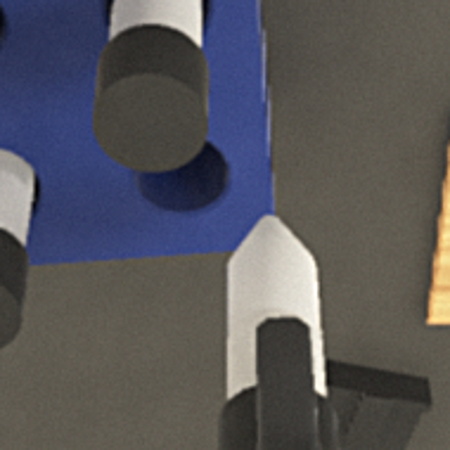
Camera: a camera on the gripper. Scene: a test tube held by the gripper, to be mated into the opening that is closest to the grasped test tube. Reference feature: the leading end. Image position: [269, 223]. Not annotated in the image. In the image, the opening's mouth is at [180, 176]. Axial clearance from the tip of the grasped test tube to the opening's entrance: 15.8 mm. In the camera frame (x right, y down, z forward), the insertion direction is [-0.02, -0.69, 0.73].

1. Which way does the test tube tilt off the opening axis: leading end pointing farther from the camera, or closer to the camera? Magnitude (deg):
0°
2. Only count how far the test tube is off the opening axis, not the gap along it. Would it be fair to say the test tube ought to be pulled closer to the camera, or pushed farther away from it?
pushed
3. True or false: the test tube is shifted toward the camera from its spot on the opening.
True
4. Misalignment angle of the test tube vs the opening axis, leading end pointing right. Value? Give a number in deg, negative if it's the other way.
0
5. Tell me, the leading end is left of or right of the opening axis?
right
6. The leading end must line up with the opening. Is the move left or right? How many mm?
11.6 mm left
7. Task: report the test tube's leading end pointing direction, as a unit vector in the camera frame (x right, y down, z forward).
[-0.02, -0.69, 0.73]
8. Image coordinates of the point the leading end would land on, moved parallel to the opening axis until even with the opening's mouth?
[266, 152]
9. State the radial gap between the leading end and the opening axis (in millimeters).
12.3
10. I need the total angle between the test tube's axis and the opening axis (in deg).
0
